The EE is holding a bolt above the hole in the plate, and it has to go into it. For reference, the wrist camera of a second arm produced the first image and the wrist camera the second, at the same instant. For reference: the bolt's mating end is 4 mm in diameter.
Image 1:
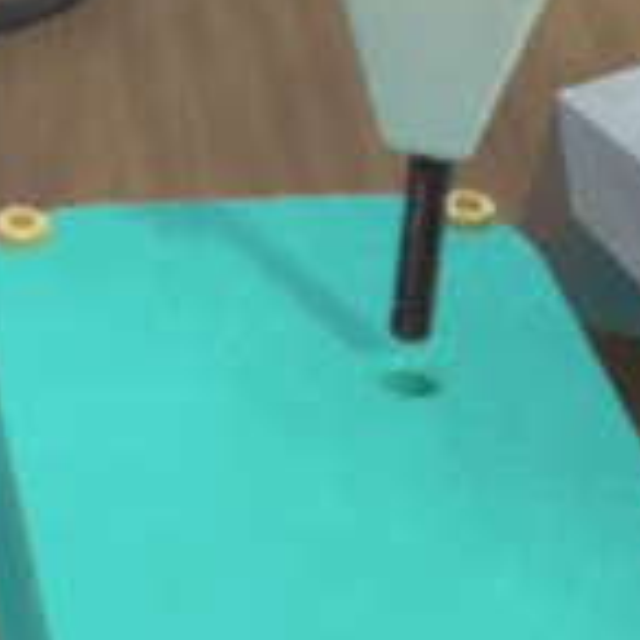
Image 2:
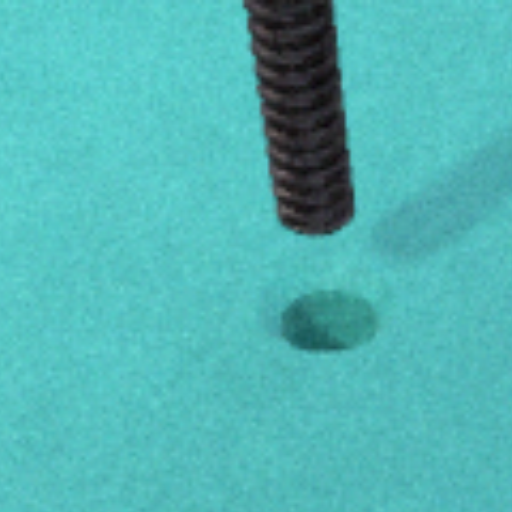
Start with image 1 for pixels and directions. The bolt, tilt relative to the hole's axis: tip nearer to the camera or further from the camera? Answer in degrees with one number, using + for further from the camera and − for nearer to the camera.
0.0
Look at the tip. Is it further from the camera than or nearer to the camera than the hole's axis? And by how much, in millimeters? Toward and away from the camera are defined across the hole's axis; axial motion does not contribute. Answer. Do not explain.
Further, 0.1 mm
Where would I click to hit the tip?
(409, 333)
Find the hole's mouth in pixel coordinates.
(410, 376)
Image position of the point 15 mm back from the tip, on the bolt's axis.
(427, 187)
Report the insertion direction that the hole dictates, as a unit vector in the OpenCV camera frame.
[-0.03, 0.84, 0.53]
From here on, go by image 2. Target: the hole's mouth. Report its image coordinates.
(326, 305)
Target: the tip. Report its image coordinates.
(315, 212)
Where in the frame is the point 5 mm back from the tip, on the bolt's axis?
(302, 107)
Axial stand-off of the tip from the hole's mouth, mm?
4.5 mm
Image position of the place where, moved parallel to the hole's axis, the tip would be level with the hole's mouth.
(326, 297)
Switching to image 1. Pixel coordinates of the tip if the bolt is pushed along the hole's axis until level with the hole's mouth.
(404, 375)
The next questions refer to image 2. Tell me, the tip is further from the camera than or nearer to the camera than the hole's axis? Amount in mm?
Further, 0.6 mm
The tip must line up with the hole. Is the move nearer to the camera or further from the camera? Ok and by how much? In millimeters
Nearer, 0.6 mm
